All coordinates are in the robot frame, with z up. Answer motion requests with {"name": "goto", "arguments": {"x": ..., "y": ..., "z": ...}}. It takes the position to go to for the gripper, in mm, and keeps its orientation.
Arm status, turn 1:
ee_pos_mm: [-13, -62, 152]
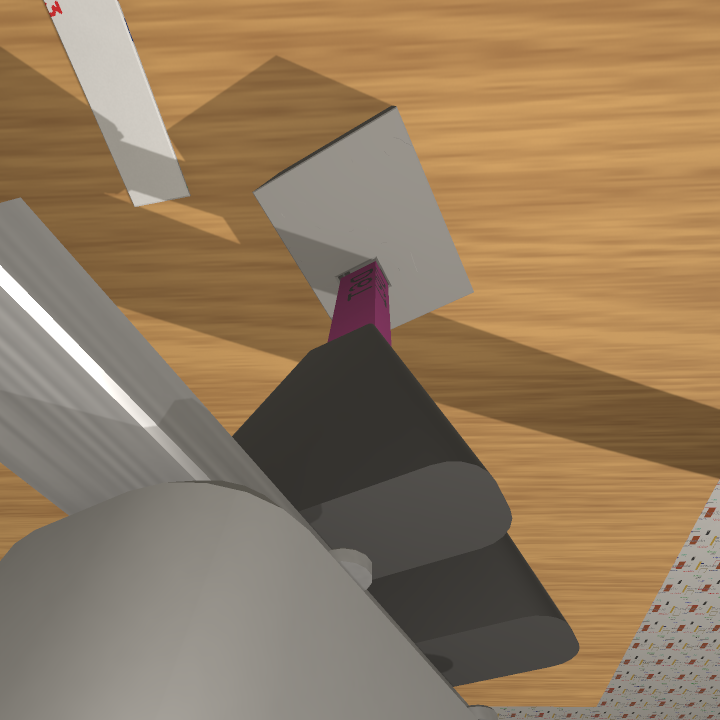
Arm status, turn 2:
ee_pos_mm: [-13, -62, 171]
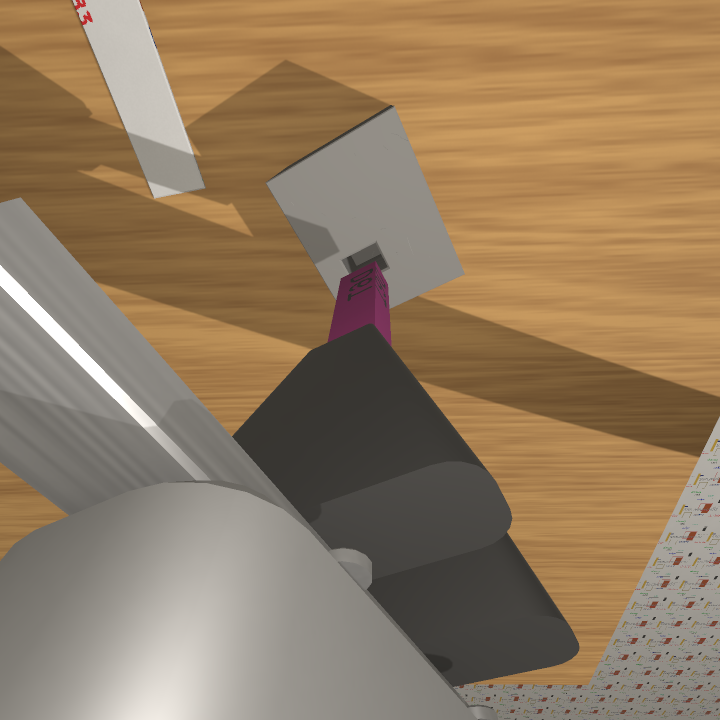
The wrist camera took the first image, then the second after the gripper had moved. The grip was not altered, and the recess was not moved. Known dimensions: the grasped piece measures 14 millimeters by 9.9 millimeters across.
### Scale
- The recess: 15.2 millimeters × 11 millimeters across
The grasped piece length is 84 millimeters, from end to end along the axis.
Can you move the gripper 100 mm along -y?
{"name": "goto", "arguments": {"x": -13, "y": -162, "z": 171}}
